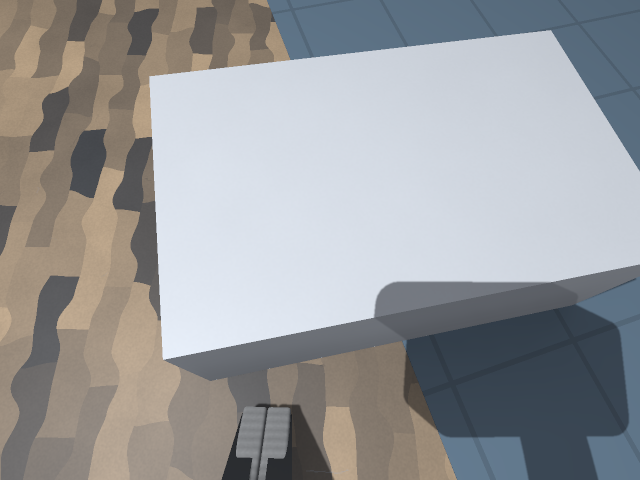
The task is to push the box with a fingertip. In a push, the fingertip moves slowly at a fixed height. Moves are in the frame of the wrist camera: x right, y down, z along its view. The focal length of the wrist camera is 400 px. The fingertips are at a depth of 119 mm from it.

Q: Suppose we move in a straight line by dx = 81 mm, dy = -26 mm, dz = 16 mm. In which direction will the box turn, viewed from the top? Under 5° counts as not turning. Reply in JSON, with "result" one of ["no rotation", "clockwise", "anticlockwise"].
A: {"result": "no rotation"}
